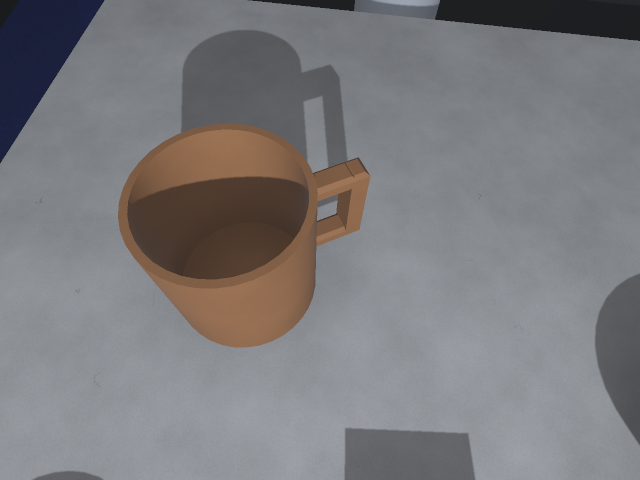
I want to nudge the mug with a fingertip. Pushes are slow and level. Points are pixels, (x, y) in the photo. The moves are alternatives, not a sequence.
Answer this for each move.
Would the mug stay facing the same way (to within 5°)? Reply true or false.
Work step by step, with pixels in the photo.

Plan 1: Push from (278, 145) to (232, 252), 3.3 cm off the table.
Center of mass: (249, 247)
Looking along the push, its line passes 0.8 cm right of the center of mass.
Pushing on the right turns it counterclockwise.
Answer: false

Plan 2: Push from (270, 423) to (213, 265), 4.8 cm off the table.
Center of mass: (249, 247)
Looking along the push, its line passes 1.9 cm left of the center of mass.
Pushing on the left turns it clockwise.
Answer: false
